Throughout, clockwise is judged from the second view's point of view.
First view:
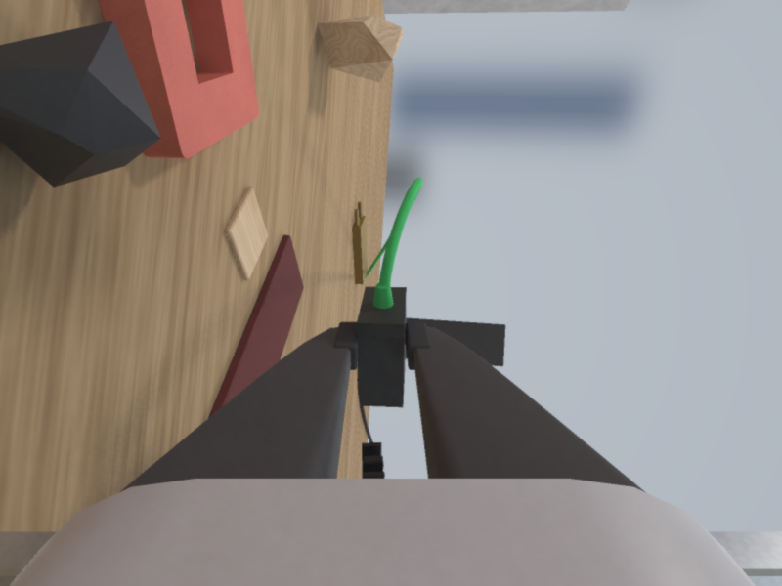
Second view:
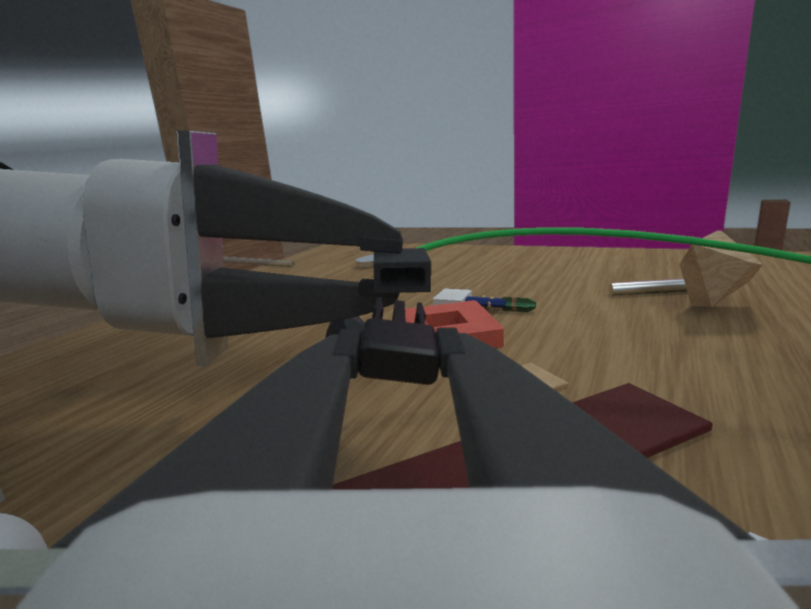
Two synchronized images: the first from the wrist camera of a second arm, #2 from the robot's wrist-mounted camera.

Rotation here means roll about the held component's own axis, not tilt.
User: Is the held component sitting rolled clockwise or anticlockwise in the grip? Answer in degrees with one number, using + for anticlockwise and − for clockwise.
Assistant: -8
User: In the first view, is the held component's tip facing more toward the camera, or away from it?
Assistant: toward
